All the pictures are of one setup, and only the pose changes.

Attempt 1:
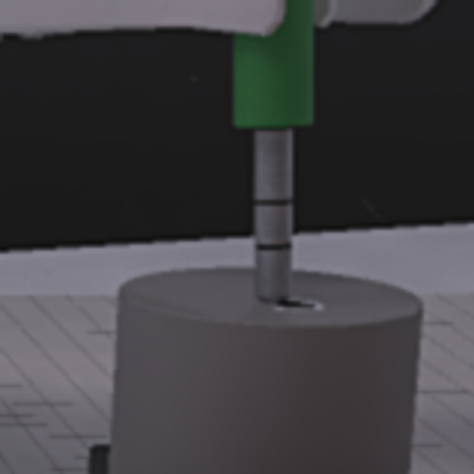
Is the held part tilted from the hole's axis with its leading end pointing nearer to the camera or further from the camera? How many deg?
5° nearer
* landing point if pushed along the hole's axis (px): (273, 303)

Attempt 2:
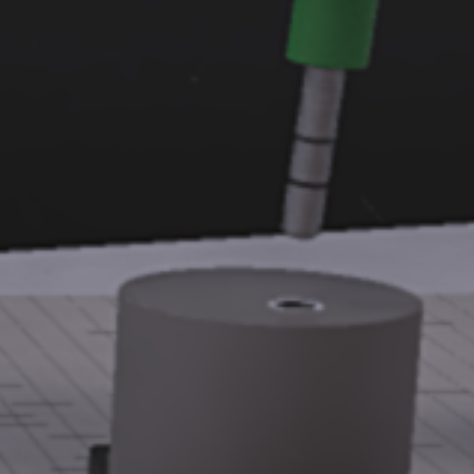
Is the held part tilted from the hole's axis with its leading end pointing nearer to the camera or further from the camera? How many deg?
3° further
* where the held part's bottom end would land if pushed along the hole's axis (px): (294, 307)

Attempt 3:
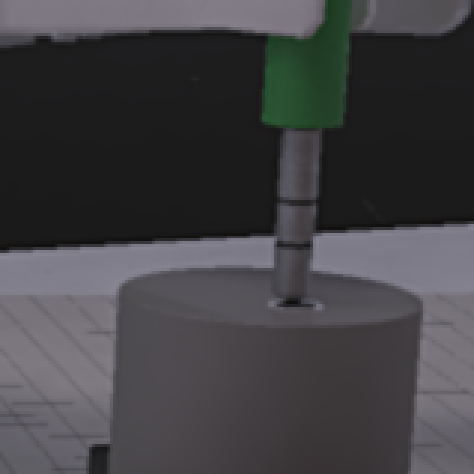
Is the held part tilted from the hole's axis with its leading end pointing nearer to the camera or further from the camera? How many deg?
0°
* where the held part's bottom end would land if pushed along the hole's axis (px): (290, 304)

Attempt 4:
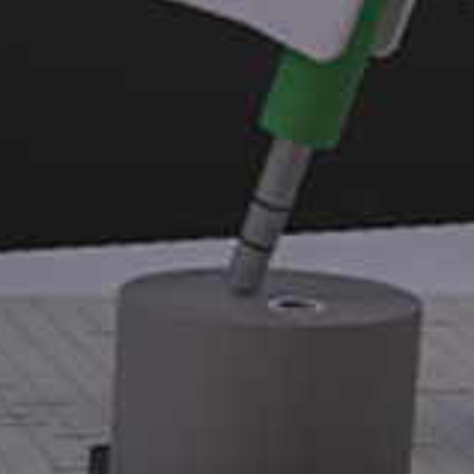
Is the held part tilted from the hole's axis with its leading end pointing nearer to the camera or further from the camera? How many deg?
10° further
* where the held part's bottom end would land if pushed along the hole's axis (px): (239, 295)

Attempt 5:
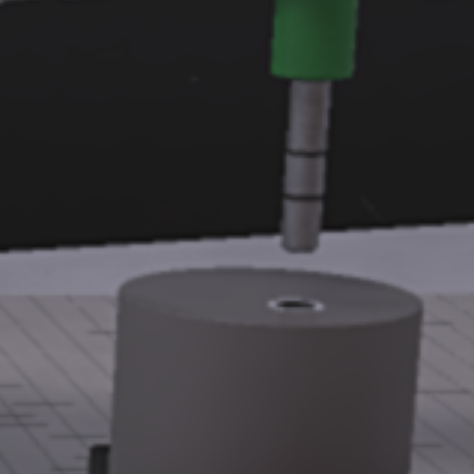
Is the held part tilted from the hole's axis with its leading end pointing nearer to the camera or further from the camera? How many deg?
0°
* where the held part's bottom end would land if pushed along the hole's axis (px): (295, 305)

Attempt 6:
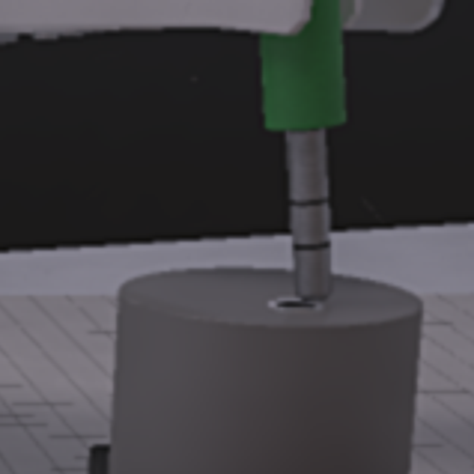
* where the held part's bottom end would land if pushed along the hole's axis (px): (313, 305)
